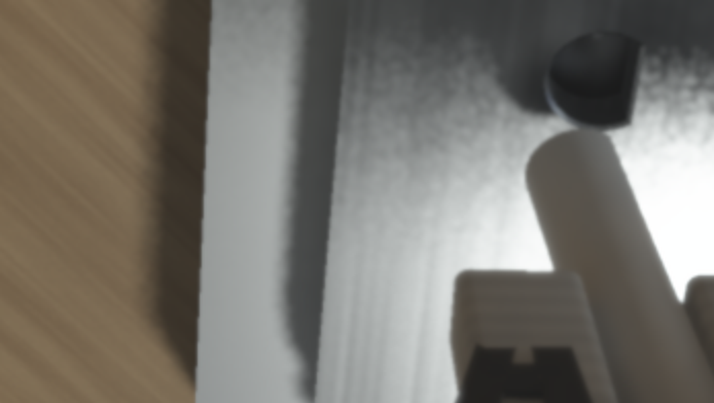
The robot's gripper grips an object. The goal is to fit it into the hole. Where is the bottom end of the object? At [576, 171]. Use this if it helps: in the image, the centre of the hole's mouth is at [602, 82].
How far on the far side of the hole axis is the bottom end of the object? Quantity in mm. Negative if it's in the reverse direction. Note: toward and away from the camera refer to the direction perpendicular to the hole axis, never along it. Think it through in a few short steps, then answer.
Leading end at [576, 171], hole at [602, 82]
Gap along the axis ≈ 6.6 mm
Pushed straight in, it lands at [569, 130]
Its miss has a component of 42.2 px further from the camera
Scale that way ≈ 10.38 px/mm
Offset = 42.2 / 10.38 = 4.1 mm
So: +4.1
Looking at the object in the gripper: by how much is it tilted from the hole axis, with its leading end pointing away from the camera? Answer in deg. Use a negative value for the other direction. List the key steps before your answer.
If it were straight, the object would be seen about 32° from end-on
It's seen about 37° from end-on
Its tail end leans 37 - 32 = 5° further from the camera, so its leading end points nearer to the camera
So: -5
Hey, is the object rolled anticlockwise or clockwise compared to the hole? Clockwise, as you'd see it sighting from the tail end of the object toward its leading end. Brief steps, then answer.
Across its leading end, its midline runs from [535, 172] to [616, 171]
Matched to the hole, that would run from [535, 171] to [616, 172]
So it's rolled about 2° anticlockwise
So: Anticlockwise
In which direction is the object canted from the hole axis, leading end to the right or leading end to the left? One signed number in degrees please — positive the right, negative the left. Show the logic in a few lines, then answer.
Leading end at [576, 171]
20 mm back along its center line: [639, 339]
If it were straight, that would be at [601, 327]
The difference has a component of 35.4 px to the right
At about 14.86 px/mm, that's 35.4 / 14.86 = 2.4 mm
Its tail end leans asin(2.4 / 20) = 7° that way, so its leading end points to the left
So: -7
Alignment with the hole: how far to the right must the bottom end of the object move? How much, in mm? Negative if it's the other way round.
+3.4
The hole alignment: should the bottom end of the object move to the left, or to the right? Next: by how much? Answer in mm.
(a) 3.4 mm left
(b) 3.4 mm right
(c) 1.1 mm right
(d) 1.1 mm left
b
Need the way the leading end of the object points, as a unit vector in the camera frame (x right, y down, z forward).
[-0.02, -0.48, 0.88]
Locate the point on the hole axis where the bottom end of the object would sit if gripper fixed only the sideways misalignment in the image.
[611, 122]
